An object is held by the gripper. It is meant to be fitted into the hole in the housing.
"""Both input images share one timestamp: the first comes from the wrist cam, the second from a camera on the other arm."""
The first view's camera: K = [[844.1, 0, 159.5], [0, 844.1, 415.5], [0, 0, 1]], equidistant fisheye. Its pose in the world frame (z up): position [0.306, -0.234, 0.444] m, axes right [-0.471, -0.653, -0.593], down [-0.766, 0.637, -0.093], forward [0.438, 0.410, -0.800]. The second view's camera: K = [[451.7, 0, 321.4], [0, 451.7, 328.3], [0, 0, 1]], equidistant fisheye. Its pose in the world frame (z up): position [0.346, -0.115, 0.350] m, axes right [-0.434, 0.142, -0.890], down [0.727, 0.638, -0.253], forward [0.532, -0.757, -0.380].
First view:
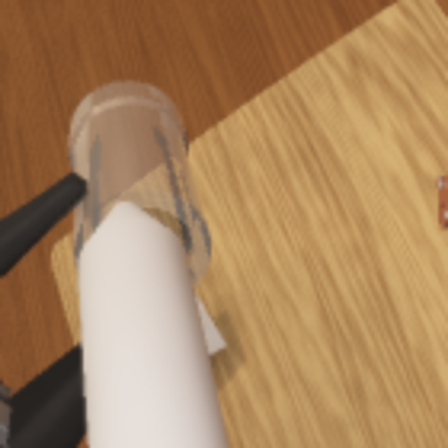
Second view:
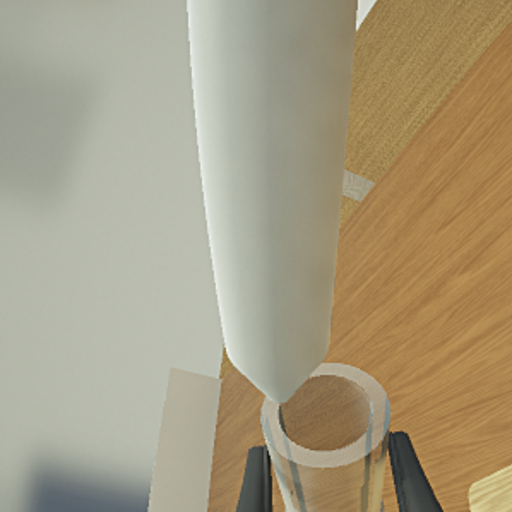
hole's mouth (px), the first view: (143, 252)
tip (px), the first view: (125, 211)
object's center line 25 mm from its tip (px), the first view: (135, 285)
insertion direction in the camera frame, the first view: [-0.08, -0.65, 0.76]
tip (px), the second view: (279, 394)
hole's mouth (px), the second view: (325, 410)
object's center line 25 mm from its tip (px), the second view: (276, 318)
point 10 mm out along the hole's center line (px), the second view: (322, 382)
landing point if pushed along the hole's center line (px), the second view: (280, 398)
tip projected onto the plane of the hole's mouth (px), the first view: (125, 208)

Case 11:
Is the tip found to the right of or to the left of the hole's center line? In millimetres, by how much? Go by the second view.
9.9 mm left

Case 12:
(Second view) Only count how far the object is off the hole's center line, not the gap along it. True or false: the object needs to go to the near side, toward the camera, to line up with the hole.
True

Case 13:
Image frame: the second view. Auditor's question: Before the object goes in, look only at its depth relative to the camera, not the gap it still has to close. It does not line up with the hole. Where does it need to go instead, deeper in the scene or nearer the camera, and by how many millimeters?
Nearer the camera, 5.7 mm

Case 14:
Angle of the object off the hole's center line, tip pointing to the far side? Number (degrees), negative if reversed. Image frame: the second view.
4

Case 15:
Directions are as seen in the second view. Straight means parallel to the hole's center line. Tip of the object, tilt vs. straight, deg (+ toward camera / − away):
-4°

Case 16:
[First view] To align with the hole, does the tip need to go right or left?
right

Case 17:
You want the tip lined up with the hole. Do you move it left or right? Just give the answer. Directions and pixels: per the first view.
right
